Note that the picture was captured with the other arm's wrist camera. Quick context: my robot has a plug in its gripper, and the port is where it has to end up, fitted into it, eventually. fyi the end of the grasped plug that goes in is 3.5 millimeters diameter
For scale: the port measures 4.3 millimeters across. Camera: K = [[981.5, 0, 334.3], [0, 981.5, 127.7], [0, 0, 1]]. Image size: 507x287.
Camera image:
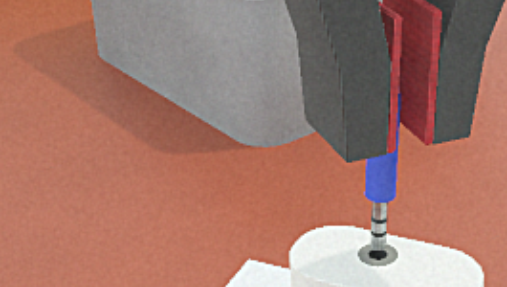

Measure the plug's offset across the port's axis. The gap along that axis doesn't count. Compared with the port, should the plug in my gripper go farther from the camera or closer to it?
It should go closer to the camera.

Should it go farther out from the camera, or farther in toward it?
Farther in toward the camera, 2 mm.

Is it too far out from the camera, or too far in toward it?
Too far out from the camera, 2 mm.

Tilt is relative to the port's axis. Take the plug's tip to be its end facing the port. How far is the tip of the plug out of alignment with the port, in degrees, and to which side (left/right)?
2 degrees, left

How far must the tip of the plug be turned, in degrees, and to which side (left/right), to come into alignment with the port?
2 degrees, right
